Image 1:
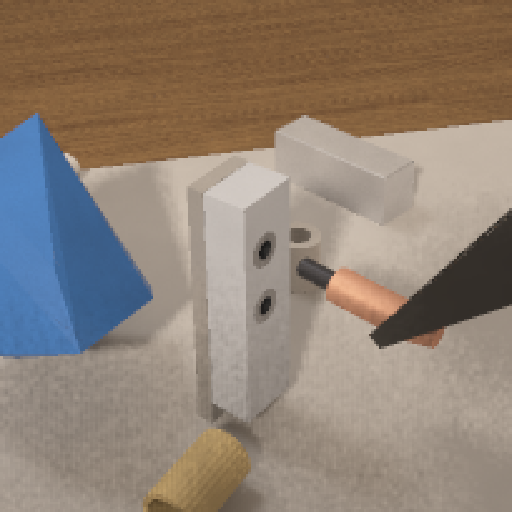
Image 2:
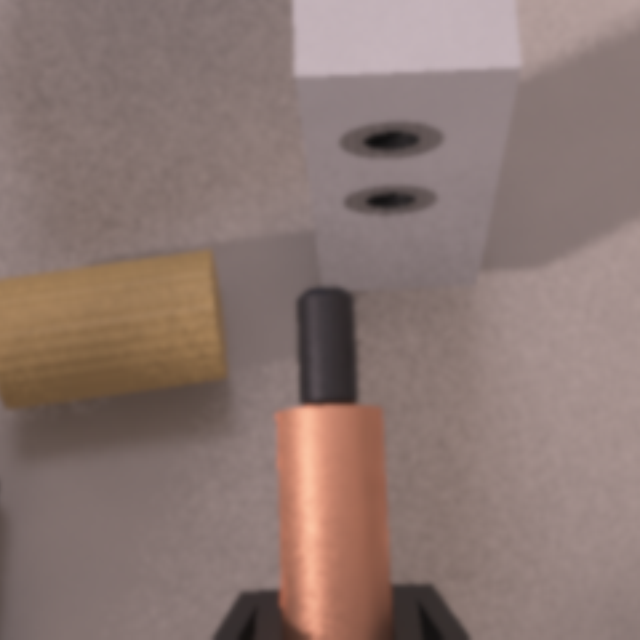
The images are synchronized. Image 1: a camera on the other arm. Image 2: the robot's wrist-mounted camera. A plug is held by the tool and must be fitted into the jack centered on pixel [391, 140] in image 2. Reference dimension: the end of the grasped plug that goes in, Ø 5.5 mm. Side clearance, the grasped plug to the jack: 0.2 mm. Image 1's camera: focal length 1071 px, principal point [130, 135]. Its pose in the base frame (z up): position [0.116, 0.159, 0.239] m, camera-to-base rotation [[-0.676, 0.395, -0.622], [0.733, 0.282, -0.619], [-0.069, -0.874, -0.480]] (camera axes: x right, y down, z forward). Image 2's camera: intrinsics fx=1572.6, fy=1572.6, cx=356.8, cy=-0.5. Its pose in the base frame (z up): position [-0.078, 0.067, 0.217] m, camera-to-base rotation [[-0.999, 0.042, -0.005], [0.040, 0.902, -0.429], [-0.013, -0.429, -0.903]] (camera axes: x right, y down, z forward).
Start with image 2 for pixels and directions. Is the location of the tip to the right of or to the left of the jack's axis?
Left
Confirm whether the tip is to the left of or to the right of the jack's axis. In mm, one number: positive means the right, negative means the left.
-7
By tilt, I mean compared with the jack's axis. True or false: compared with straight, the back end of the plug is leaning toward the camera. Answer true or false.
false
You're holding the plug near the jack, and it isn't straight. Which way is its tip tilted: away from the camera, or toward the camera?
toward
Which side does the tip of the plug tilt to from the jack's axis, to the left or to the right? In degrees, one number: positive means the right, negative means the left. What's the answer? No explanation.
0
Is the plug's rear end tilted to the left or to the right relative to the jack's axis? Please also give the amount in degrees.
0°
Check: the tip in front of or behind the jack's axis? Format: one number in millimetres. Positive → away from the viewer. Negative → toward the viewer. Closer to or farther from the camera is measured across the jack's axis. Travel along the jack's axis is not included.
-6
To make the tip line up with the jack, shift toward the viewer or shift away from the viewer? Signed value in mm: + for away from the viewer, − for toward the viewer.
6
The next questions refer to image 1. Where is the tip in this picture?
[300, 265]
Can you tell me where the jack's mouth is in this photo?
[264, 250]
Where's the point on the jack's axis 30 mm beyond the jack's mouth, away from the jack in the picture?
[358, 290]
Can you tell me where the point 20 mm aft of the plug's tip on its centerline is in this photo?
[367, 299]
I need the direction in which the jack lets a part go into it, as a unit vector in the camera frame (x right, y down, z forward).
[-0.73, -0.28, 0.62]
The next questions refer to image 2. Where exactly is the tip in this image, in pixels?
[325, 290]
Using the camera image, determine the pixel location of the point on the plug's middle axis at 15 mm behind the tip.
[331, 456]
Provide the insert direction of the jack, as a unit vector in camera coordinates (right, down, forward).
[-0.04, -0.90, 0.43]
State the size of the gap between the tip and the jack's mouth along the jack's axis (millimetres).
17
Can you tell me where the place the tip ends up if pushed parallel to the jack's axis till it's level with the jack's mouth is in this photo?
[319, 121]
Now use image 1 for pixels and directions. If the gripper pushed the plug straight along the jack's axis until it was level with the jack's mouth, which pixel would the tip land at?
[248, 243]
